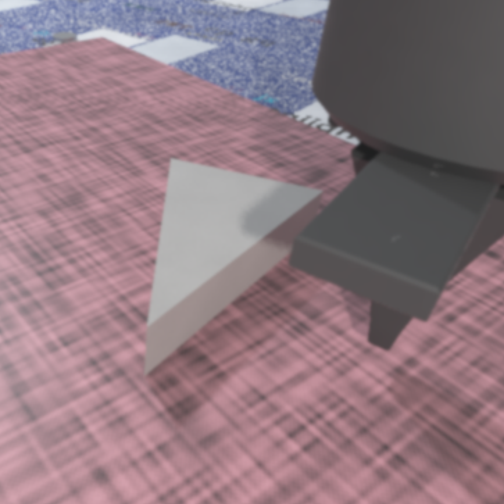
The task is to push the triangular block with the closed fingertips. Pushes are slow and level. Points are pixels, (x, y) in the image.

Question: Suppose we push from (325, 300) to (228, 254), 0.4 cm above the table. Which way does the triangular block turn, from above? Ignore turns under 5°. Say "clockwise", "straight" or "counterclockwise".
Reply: straight
